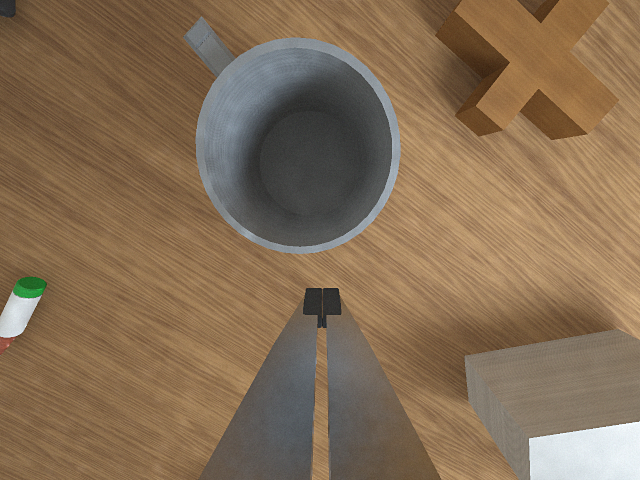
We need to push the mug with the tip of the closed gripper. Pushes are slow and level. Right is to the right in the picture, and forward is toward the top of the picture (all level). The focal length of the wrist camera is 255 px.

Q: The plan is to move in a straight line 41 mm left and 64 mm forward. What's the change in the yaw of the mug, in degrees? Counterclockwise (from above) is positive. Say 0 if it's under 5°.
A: -19

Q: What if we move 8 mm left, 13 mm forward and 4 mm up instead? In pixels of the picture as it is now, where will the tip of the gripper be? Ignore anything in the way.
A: [309, 277]

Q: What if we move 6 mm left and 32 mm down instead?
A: [315, 275]

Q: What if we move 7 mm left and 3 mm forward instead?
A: [311, 288]
